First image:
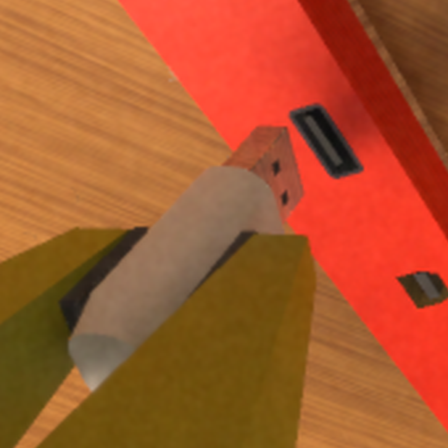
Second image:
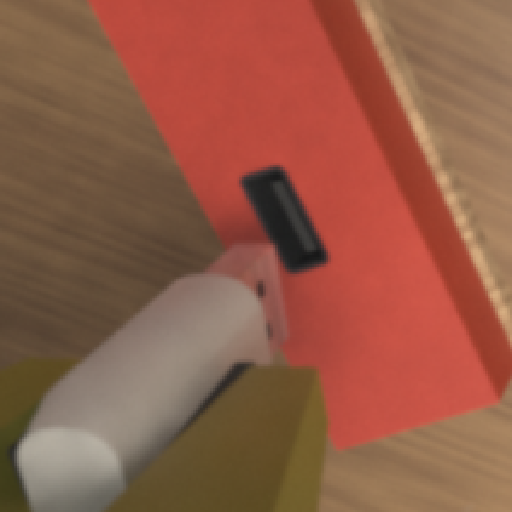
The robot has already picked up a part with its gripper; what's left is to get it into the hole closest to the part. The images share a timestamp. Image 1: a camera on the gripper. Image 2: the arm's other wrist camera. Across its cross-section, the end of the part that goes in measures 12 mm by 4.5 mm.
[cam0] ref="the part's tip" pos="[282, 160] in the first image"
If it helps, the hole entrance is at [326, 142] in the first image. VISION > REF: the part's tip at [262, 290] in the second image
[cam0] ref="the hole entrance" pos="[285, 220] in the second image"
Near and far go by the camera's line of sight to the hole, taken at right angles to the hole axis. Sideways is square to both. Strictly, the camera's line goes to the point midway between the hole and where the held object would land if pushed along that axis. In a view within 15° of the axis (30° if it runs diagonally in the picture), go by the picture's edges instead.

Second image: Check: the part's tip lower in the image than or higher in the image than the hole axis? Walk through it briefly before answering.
Tip at [262, 290], hole at [285, 220]
Gap along the axis ≈ 12.0 mm
Pushed straight in, it lands at [303, 256]
Its miss has a component of 36.6 px down in the image
Scale that way ≈ 7.57 px/mm
Offset = 36.6 / 7.57 = 4.8 mm
=> Lower
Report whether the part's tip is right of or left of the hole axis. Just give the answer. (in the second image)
Right
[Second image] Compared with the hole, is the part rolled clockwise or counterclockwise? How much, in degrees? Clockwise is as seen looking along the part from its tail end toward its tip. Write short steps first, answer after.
Across its tip, its midline runs from [243, 290] to [282, 291]
Matched to the hole, that would run from [245, 296] to [280, 285]
So it's rolled about 20° clockwise
=> 20 degrees clockwise
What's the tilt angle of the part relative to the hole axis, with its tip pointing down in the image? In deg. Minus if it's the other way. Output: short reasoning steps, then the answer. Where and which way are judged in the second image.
Tip at [262, 290]
30 mm back along its center line: [142, 418]
If it were straight, that would be at [121, 409]
The difference has a component of 8.9 px down in the image
At about 9.94 px/mm, that's 8.9 / 9.94 = 0.9 mm
Its tail end leans asin(0.9 / 30) = 2° that way, so its tip points up in the image
=> -2
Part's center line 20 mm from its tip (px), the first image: [214, 245]
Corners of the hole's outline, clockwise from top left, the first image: [292, 115], [319, 107], [359, 168], [334, 175]
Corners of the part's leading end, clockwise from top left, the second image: [234, 242], [274, 243], [289, 336], [251, 336]
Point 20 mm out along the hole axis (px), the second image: [210, 276]
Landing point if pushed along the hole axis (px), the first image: [310, 116]
